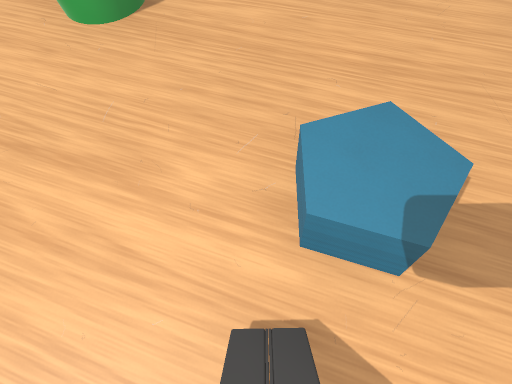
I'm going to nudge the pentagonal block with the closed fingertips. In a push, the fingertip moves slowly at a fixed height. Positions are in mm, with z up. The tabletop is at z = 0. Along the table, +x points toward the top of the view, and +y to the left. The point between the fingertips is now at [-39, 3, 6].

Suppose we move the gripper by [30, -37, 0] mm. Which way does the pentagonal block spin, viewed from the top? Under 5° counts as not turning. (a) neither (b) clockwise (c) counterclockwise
c

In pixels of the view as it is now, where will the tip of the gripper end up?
[376, 248]
